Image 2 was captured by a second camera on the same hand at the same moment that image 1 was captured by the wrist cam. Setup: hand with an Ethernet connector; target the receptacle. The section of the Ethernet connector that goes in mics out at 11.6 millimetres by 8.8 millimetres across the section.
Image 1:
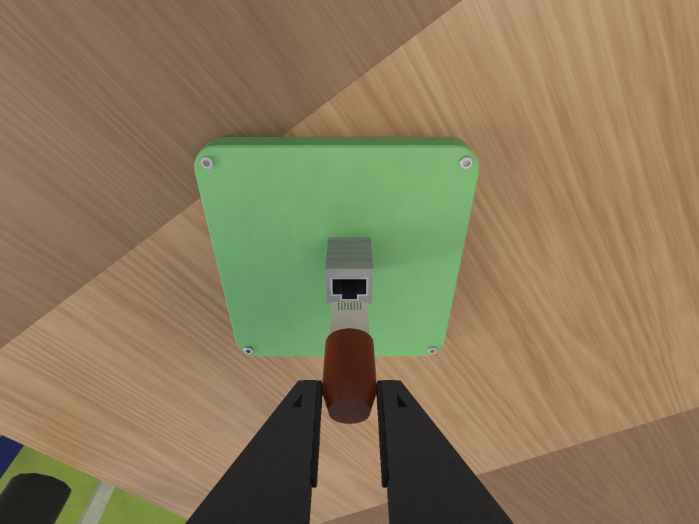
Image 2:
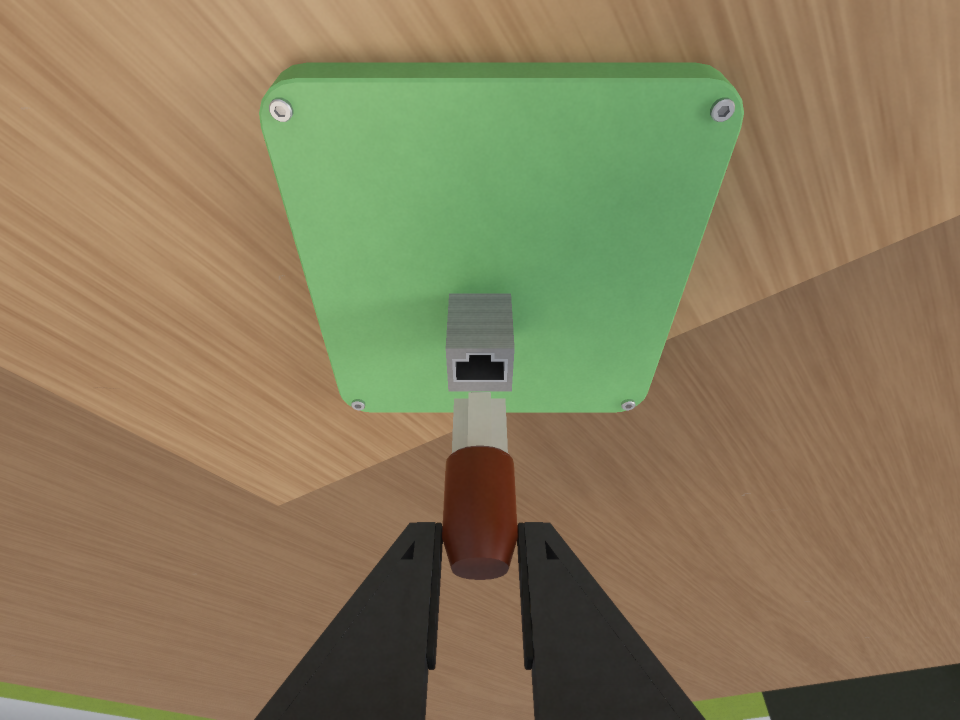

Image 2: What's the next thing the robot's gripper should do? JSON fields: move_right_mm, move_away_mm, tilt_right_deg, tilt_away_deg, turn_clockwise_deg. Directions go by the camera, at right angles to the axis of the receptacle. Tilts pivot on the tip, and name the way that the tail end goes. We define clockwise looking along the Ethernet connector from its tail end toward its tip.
{"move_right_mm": 0.1, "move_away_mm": 0.0, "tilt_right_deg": 0, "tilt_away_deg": 0, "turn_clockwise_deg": 0}
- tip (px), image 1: [349, 308]
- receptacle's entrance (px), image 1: [349, 286]
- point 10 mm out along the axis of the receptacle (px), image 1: [349, 306]
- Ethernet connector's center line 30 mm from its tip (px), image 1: [349, 387]
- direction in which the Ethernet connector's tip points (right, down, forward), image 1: [0.00, -0.57, 0.82]
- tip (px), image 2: [479, 406]
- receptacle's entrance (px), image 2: [480, 370]
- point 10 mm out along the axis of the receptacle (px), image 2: [480, 402]
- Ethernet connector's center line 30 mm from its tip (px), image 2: [479, 530]
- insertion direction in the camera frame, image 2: [0.00, -0.72, 0.70]
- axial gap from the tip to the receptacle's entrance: 11 mm
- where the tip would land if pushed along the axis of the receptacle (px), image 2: [479, 370]
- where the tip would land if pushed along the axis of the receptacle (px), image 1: [349, 286]
